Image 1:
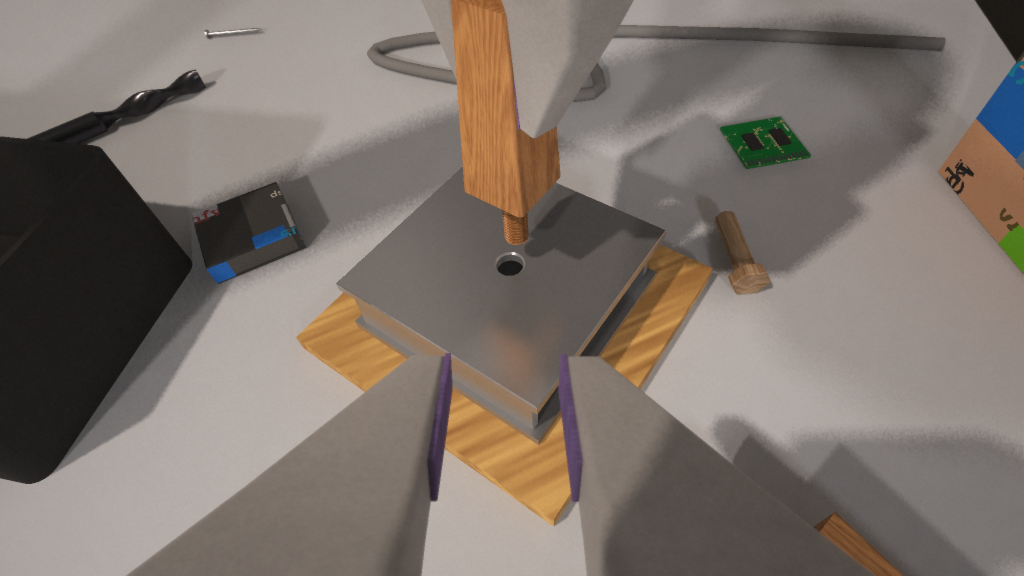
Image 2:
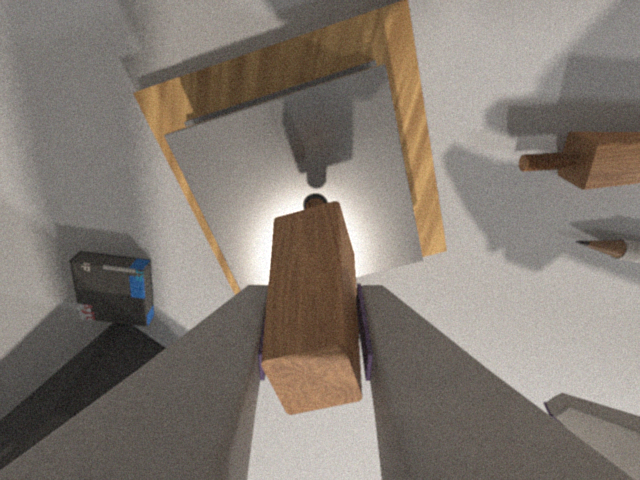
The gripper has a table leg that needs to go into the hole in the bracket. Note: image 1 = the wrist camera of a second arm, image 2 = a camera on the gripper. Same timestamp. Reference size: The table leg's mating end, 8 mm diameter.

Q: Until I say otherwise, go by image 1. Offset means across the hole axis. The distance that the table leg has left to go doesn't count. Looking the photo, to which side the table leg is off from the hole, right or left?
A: Right

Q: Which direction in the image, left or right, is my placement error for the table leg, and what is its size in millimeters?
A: Right, 3.1 mm

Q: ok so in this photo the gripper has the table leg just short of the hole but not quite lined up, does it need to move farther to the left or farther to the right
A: farther to the left

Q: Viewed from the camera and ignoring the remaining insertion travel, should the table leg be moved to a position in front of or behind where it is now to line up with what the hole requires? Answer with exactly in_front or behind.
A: in_front
